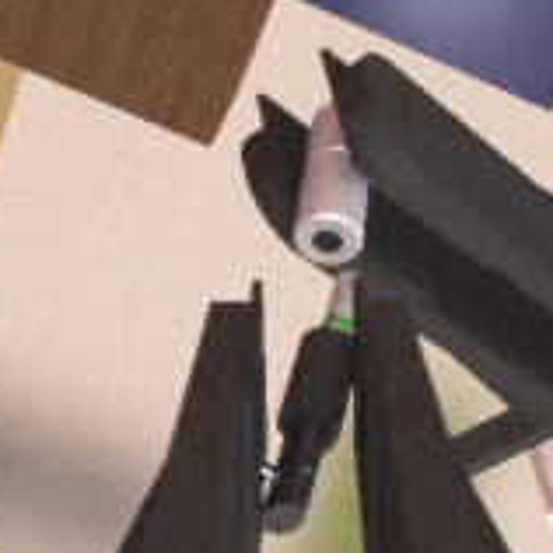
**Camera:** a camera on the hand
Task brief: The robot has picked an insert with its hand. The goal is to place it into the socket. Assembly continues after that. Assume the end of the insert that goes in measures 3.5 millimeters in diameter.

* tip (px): (349, 280)

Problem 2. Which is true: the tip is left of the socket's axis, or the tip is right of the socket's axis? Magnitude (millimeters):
right, 3.3 mm

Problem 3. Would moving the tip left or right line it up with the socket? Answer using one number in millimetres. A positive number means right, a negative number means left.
-3.3
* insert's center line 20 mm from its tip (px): (316, 398)
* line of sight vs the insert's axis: 46 degrees

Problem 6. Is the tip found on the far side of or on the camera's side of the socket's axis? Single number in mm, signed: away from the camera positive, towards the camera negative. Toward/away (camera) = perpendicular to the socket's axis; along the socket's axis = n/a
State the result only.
4.6
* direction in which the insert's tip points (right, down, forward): [0.21, -0.74, 0.64]
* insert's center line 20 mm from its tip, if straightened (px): (335, 400)
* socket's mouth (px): (327, 241)
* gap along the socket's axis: 1.8 mm
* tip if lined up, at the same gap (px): (326, 251)
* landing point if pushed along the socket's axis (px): (350, 270)

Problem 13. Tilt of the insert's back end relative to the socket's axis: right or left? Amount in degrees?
left, 7 degrees
